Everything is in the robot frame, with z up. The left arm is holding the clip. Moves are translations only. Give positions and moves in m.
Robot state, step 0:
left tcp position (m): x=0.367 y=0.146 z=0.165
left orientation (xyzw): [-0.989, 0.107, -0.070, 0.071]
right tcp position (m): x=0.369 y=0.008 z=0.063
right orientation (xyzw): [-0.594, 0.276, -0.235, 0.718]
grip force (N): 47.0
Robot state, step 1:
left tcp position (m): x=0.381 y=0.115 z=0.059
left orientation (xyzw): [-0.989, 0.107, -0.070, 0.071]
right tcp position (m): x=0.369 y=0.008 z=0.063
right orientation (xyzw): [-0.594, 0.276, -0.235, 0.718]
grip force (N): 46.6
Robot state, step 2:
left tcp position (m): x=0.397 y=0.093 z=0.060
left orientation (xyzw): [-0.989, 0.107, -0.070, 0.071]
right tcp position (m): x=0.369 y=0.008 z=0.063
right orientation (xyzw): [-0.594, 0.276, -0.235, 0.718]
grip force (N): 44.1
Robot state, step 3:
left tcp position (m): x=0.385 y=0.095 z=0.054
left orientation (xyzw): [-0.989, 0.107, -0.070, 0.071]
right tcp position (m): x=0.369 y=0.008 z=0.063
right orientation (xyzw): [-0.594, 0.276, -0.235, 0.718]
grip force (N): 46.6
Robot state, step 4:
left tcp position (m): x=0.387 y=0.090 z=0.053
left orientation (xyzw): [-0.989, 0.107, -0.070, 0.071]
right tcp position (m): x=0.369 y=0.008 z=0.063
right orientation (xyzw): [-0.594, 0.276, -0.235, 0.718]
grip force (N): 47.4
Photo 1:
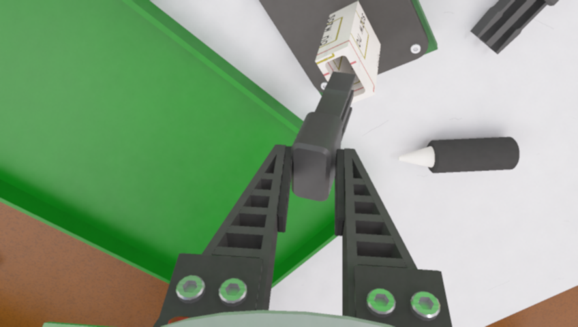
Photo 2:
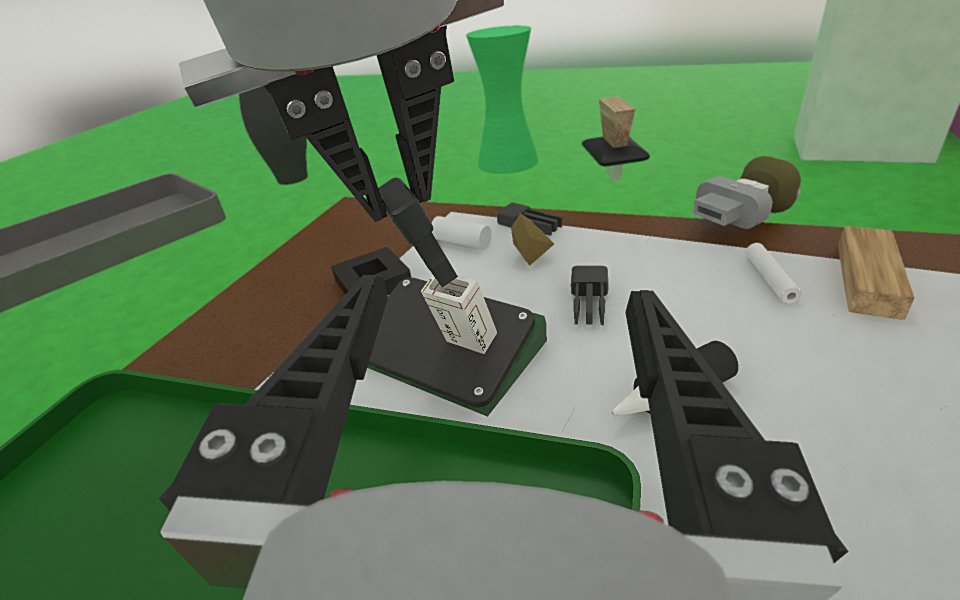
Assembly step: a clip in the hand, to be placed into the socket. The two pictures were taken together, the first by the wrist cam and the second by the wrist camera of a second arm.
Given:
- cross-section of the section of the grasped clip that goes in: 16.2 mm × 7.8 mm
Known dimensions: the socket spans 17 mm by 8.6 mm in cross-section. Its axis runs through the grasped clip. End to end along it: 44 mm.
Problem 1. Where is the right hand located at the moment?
x=0.369 y=0.008 z=0.063
